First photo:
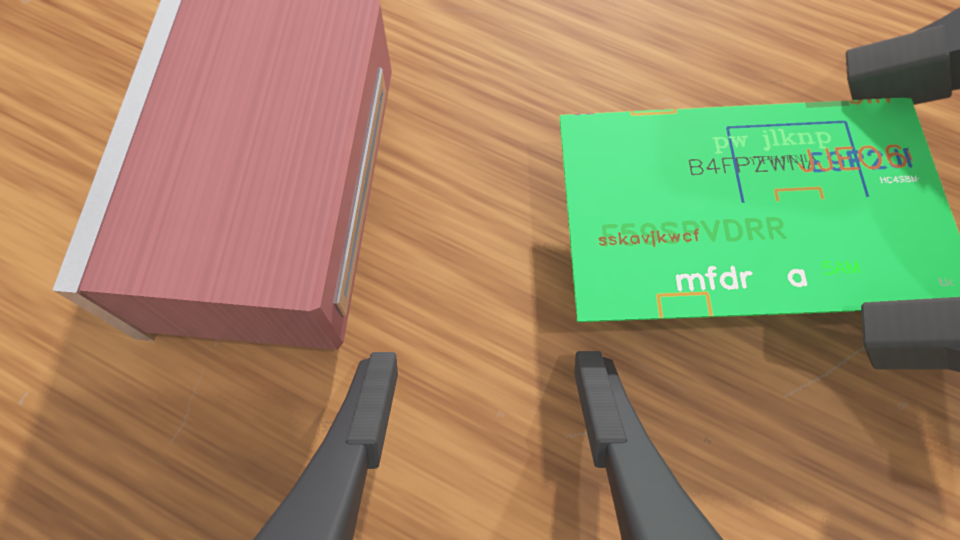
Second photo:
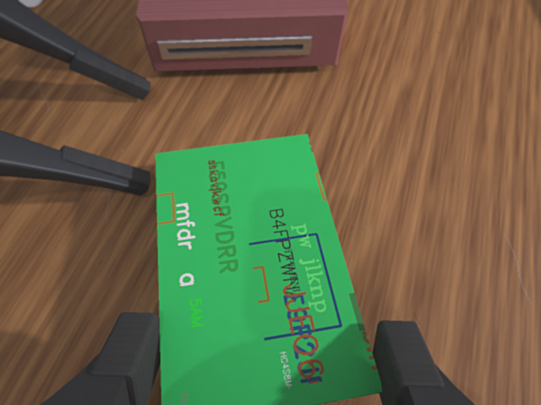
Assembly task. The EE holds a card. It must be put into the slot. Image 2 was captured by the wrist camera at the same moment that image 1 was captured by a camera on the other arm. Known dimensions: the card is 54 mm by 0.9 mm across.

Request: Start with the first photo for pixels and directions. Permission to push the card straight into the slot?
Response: No. Swing the card's tail end 7.5° toward the bottom of the picture, pivoting on its tip. Move the card 2.0 mm toward the top of the picture. Then guide it straight in.
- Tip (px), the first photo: (567, 211)
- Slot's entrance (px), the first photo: (365, 186)
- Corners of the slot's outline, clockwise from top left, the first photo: (382, 86), (383, 93), (346, 298), (343, 294)
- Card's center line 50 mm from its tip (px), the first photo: (784, 201)
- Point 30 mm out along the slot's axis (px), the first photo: (492, 196)
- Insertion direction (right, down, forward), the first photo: [-1.00, -0.09, 0.02]
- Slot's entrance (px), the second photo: (235, 49)
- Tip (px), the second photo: (232, 144)
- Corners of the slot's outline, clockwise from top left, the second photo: (166, 48), (303, 44), (303, 49), (168, 53)
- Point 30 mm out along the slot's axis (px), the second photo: (236, 104)
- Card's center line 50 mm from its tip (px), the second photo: (253, 274)
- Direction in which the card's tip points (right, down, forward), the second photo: [-0.17, -0.83, 0.53]
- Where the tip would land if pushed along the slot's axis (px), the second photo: (231, 50)
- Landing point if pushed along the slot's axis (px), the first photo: (364, 194)
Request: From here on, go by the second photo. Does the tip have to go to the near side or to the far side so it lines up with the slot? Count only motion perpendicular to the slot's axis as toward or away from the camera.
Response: Near side
